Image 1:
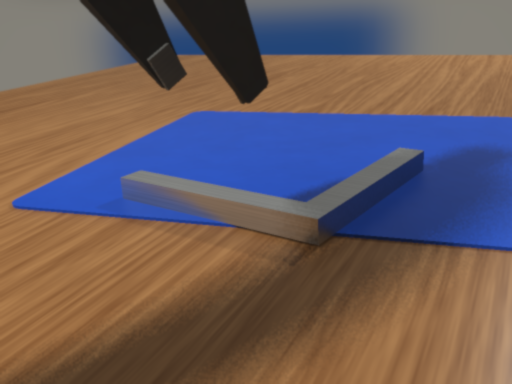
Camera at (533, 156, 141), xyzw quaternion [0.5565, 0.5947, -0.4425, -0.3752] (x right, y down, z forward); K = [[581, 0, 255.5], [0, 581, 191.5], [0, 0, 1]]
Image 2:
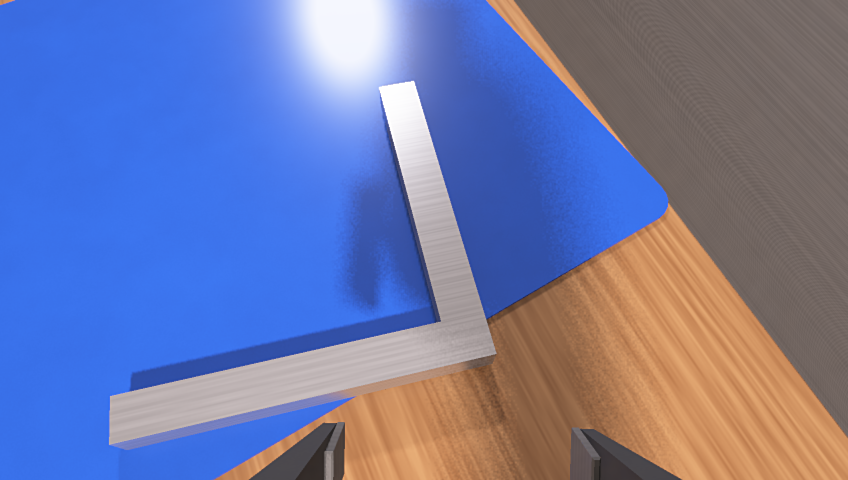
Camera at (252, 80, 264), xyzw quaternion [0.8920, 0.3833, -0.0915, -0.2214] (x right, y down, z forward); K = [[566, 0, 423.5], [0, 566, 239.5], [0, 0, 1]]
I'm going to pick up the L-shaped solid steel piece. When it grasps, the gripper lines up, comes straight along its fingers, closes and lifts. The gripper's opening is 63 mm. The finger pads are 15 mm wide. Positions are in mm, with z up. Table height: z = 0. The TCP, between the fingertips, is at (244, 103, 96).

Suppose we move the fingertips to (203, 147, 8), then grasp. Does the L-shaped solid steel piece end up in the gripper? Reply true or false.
false

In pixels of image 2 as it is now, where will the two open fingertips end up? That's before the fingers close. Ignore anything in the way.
(382, 337) and (517, 340)

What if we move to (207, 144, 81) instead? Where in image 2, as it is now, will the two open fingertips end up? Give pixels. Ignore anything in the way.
(374, 287) and (555, 291)

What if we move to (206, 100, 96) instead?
(256, 359) and (466, 364)

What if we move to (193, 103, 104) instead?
(232, 313) and (444, 318)

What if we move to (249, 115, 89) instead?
(391, 433) and (605, 438)

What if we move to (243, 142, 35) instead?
(437, 395) and (595, 399)
